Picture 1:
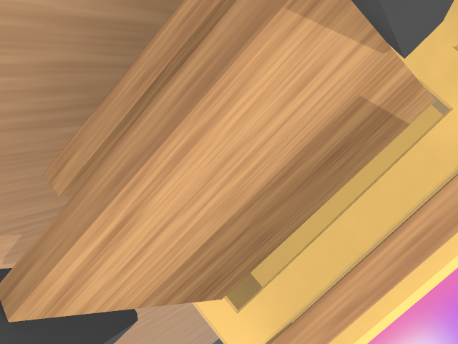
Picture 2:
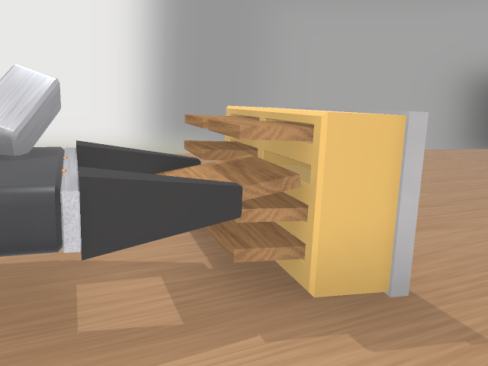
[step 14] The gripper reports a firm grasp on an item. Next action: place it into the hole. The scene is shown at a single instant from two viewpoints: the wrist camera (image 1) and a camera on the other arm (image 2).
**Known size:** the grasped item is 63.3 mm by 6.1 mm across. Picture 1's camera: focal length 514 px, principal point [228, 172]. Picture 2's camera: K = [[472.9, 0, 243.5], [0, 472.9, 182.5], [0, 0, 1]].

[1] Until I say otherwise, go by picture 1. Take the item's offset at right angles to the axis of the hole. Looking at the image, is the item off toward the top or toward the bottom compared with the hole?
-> It's off toward the top of the image.
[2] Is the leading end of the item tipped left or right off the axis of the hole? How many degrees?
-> right, 10°
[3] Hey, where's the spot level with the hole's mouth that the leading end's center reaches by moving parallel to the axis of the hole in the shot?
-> [317, 198]
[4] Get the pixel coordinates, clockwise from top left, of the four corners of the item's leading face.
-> [209, 278], [414, 81], [436, 101], [222, 299]
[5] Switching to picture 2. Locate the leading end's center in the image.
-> [273, 168]
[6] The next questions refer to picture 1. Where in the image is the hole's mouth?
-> [322, 203]
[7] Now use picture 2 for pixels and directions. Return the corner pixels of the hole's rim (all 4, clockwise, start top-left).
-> [263, 150], [310, 166], [309, 184], [262, 164]
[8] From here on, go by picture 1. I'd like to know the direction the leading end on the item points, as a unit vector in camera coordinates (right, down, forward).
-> [0.55, 0.14, 0.82]
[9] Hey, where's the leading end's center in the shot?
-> [310, 198]
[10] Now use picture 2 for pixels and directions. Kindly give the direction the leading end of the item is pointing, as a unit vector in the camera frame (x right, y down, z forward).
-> [0.93, -0.21, 0.29]
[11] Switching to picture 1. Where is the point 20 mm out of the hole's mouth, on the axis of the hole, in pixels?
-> [297, 206]
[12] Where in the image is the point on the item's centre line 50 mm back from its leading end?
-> [156, 161]
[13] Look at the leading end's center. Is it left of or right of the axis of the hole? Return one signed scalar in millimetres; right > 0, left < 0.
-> -1.2
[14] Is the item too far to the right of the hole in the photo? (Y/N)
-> N
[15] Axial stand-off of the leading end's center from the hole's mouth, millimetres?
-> 5.5 mm
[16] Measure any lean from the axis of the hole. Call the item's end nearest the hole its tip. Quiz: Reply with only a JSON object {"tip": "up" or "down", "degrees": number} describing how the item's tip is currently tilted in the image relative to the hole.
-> {"tip": "down", "degrees": 7}
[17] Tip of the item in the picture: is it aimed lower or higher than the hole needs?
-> lower
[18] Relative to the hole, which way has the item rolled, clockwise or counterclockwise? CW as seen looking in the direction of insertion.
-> clockwise
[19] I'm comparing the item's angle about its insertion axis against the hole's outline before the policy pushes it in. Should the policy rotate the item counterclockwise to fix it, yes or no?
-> Yes.
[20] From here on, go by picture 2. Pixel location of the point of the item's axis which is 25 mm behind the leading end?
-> [226, 178]
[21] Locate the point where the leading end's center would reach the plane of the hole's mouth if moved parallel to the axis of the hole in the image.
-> [283, 168]
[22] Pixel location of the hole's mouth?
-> [283, 165]
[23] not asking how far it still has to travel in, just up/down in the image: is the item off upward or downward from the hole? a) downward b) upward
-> a
